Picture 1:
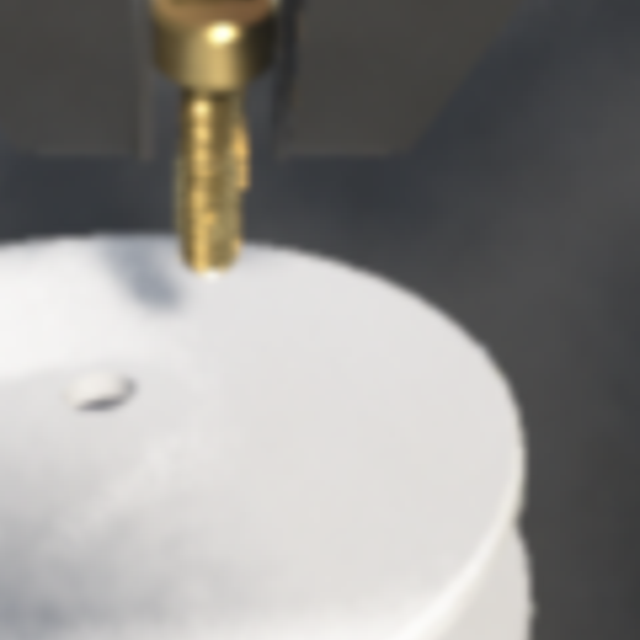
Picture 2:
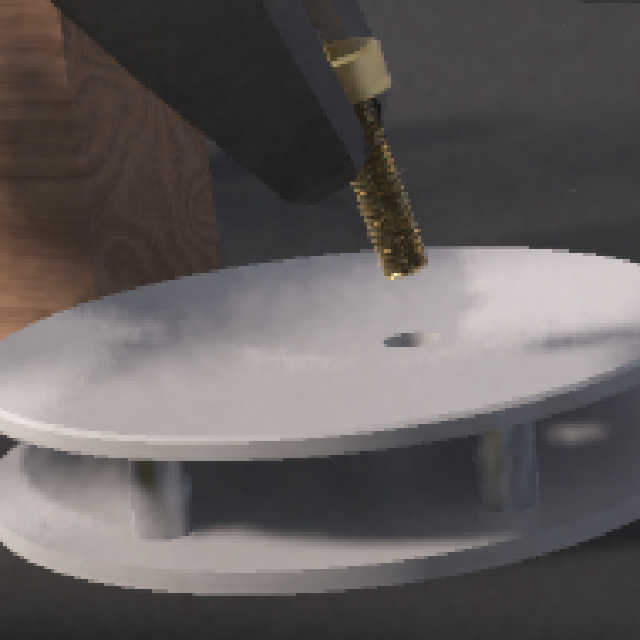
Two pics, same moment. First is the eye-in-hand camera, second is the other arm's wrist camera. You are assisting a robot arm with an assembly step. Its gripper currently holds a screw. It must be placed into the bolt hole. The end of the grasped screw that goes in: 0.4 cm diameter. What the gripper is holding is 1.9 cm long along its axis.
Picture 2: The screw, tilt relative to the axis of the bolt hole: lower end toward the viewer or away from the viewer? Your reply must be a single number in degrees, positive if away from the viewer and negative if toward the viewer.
+6

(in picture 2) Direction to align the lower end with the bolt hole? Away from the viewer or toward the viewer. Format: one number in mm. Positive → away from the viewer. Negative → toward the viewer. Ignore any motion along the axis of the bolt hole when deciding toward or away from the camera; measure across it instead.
+8.4

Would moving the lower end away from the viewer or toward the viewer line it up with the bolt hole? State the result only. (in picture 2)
Away
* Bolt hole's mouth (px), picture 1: (99, 392)
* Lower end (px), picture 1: (209, 257)
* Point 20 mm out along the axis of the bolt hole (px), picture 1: (50, 109)
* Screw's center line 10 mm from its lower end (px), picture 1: (211, 127)
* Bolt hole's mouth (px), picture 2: (411, 339)
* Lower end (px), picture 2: (406, 269)
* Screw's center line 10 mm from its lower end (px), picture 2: (367, 157)
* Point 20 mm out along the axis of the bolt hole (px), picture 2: (388, 110)
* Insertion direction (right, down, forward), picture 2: [0.12, 0.98, 0.18]
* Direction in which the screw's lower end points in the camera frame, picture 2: [0.34, 0.91, 0.26]
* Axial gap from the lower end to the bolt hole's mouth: 8.1 mm
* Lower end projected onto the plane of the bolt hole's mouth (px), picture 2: (416, 364)
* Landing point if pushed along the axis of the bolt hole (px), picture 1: (223, 367)

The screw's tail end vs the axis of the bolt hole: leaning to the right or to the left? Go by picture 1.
Right
